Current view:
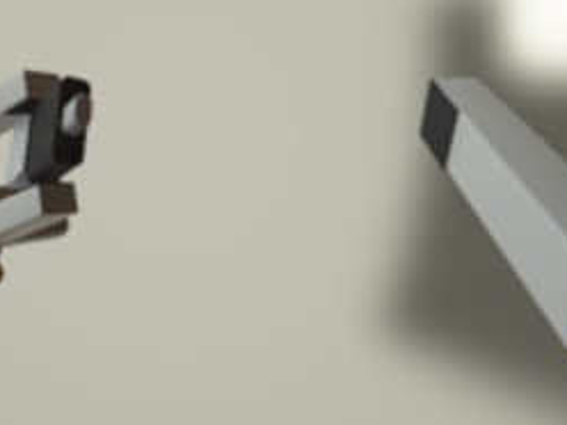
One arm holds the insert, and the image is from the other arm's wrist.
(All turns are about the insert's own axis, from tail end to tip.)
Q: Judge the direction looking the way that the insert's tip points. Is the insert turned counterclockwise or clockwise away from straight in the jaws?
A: Counterclockwise
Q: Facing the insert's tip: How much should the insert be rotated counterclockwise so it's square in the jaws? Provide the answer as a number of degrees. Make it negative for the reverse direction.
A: 14
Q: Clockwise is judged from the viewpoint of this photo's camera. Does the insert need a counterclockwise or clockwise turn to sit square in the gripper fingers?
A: Counterclockwise
